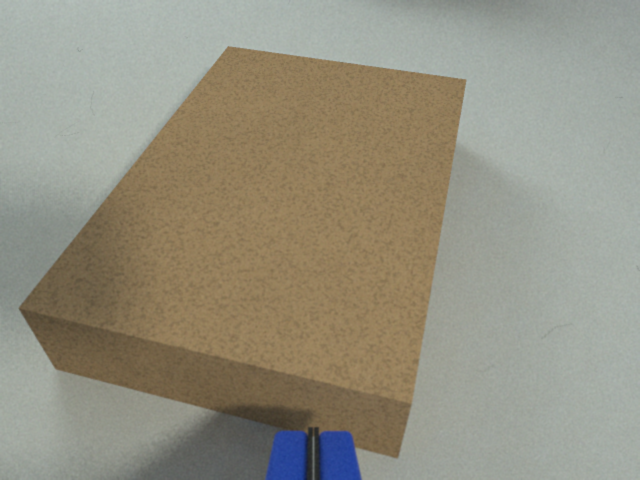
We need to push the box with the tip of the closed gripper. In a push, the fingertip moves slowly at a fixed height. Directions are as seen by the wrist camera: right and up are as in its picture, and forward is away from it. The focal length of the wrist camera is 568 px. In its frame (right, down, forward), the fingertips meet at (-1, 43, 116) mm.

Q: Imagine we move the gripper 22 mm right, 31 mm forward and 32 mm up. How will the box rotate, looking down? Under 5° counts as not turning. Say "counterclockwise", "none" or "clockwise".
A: counterclockwise

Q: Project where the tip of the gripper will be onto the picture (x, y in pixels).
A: (400, 284)

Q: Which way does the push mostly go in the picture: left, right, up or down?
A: up

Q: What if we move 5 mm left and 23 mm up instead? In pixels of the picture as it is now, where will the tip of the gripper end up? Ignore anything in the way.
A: (287, 340)

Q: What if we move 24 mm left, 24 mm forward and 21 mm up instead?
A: (219, 331)
